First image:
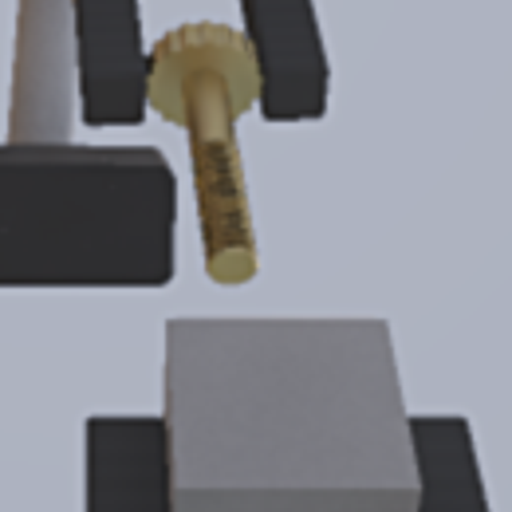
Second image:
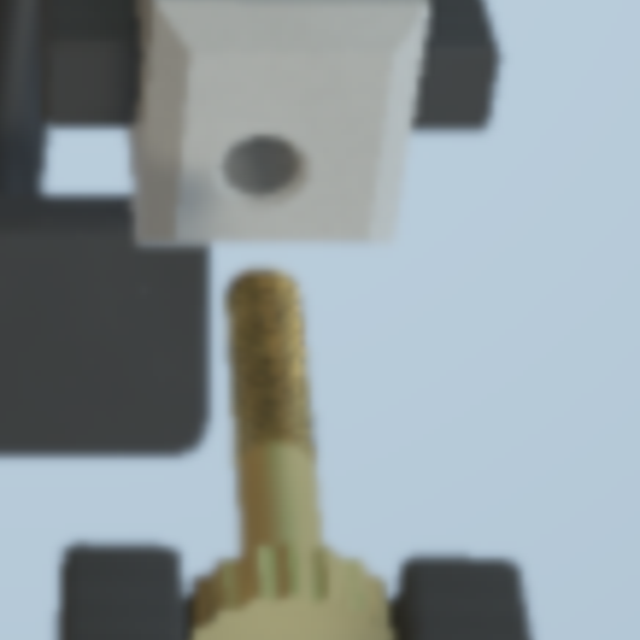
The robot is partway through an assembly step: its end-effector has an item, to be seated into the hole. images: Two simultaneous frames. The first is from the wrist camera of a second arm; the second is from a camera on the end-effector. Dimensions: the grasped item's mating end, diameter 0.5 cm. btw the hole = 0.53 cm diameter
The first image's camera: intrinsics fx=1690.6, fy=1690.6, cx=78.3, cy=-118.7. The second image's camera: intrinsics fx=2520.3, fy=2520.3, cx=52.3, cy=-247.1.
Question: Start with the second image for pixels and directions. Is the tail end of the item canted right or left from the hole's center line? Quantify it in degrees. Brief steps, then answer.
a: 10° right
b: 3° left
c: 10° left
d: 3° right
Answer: Tip at (262, 292)
20 mm back along its center line: (281, 549)
If it were straight, that would be at (298, 542)
The difference has a component of 17.5 px left
At about 17.79 px/mm, that's 17.5 / 17.79 = 1.0 mm
Its tail end leans asin(1.0 / 20) = 3° that way, so its tip points right
Answer: b

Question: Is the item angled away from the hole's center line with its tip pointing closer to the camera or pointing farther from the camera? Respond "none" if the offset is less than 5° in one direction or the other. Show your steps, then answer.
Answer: If it were straight, the item would be seen about 44° from end-on
It's seen about 45° from end-on
Its tail end leans 45 - 44 = 1° farther from the camera, so its tip points closer to the camera
Answer: none

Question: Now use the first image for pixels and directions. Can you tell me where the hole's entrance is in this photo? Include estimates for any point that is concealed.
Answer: (253, 367)

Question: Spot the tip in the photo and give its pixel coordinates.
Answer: (232, 268)

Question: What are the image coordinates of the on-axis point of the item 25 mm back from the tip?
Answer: (203, 83)

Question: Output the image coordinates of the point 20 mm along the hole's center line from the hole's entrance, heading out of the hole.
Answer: (235, 201)

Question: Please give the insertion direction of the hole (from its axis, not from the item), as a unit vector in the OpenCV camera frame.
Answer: [0.00, 0.54, -0.84]

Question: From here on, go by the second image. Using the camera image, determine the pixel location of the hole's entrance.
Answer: (261, 171)

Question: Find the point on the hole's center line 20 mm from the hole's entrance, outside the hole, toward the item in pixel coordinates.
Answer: (295, 393)

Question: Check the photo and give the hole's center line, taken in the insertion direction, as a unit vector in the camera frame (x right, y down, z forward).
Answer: [-0.03, -0.52, 0.85]

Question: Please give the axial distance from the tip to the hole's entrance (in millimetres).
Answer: 10.6 mm

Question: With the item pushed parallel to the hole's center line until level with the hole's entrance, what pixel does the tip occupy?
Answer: (246, 180)

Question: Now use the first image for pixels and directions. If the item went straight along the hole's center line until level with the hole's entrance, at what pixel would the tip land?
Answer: (242, 361)
